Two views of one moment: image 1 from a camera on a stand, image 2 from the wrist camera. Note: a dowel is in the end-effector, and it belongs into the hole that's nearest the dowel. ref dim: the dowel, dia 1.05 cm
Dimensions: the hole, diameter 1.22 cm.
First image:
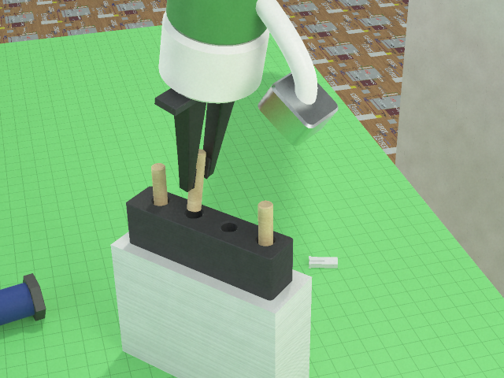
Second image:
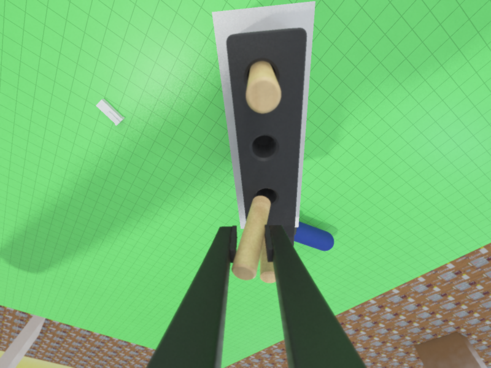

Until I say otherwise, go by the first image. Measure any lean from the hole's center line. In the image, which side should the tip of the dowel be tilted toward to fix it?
Right
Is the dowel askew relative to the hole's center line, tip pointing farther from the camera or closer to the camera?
Closer
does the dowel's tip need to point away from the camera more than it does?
yes
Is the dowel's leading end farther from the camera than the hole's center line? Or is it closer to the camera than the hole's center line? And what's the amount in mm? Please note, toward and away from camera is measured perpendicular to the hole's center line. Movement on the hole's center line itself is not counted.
Farther, 3.4 mm
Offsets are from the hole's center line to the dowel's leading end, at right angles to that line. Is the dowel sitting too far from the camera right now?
Yes
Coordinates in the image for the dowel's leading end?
[193, 209]
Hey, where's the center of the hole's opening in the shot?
[194, 213]
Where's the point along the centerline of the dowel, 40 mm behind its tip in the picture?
[198, 159]
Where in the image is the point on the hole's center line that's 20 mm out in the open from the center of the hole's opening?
[192, 190]
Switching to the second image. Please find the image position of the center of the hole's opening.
[266, 198]
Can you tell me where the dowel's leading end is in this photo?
[261, 202]
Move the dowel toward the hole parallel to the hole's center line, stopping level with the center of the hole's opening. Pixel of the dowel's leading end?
[261, 201]
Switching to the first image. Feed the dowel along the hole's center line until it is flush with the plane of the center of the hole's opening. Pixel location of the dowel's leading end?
[193, 210]
